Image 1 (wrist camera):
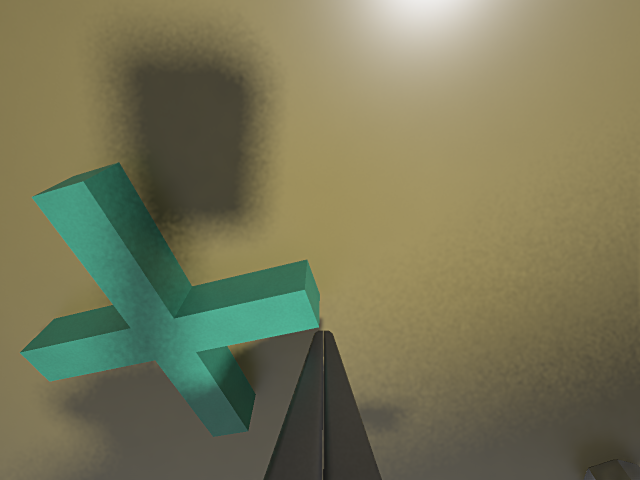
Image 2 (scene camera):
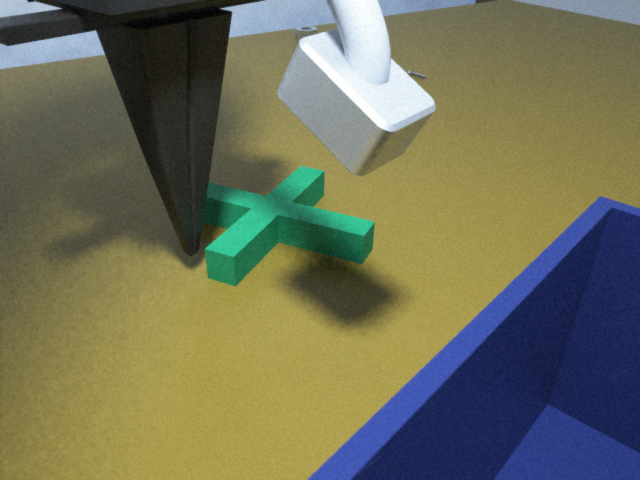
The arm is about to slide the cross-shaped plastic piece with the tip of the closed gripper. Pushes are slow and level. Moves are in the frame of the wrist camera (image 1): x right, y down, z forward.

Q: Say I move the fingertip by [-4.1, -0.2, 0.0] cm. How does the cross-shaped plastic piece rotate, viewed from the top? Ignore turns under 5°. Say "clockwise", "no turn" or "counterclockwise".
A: counterclockwise

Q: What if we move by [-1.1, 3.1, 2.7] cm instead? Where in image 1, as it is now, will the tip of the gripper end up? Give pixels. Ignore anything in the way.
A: [299, 387]

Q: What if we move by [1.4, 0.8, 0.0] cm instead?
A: [361, 356]
